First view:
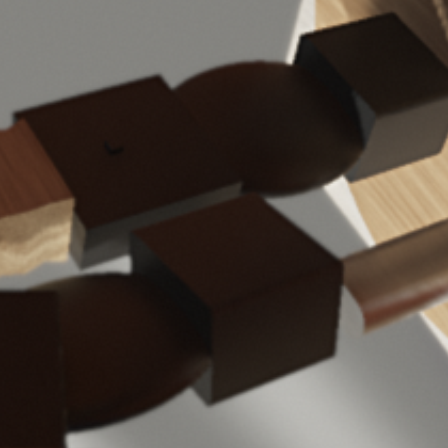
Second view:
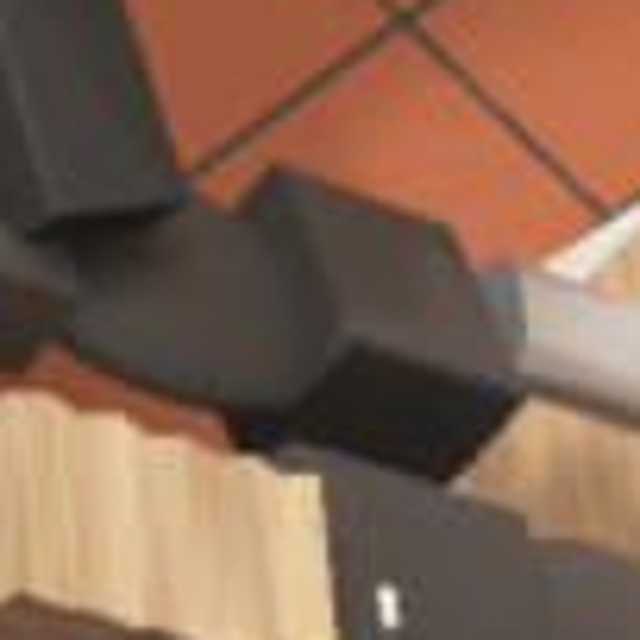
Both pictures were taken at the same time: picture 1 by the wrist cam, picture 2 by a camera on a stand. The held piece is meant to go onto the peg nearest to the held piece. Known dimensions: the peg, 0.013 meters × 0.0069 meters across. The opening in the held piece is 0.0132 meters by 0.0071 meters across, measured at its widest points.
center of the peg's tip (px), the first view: (338, 301)
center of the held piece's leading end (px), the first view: (295, 272)
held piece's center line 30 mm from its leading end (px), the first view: (112, 336)
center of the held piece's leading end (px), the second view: (436, 370)
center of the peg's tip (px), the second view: (498, 319)
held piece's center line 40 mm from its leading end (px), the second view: (90, 254)
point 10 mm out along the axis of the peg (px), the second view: (418, 291)
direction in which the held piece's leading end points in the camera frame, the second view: [0.76, 0.29, 0.59]
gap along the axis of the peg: 5.6 mm
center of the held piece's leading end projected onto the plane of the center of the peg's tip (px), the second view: (481, 385)
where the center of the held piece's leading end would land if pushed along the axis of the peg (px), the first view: (325, 261)

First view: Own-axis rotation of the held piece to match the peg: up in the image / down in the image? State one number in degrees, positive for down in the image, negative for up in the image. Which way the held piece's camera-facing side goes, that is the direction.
19

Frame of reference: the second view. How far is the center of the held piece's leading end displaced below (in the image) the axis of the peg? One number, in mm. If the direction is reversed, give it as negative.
6.1
